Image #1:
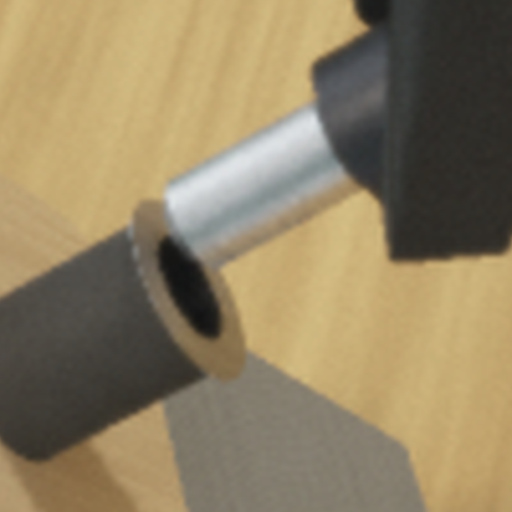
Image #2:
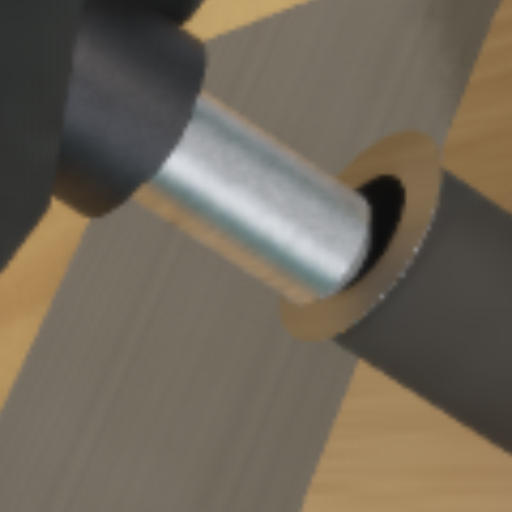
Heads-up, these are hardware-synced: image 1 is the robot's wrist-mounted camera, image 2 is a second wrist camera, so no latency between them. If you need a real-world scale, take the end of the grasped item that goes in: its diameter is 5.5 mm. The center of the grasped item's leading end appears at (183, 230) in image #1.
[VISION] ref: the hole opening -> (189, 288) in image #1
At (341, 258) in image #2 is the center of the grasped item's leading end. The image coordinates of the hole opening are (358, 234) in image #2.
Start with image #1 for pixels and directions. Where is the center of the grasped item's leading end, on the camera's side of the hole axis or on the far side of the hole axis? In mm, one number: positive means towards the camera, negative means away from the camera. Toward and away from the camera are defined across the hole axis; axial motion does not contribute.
0
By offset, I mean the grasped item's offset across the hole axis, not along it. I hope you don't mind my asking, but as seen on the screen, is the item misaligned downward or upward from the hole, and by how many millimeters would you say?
Upward, 3 mm
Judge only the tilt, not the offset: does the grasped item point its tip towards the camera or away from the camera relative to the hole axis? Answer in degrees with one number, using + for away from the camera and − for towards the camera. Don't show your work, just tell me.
0
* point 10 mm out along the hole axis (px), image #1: (345, 203)
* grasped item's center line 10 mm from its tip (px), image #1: (339, 143)
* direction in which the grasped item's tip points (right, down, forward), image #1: [-0.84, 0.49, 0.23]
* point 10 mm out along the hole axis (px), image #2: (182, 118)
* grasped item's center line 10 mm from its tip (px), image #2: (158, 138)
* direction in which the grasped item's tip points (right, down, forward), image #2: [0.82, 0.54, 0.20]
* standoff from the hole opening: 1 mm
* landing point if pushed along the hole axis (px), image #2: (365, 274)
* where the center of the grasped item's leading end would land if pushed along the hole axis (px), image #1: (162, 241)
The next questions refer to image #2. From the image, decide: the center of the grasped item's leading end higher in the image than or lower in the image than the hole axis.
lower
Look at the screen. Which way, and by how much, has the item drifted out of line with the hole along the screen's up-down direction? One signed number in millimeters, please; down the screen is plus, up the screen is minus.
+1 mm
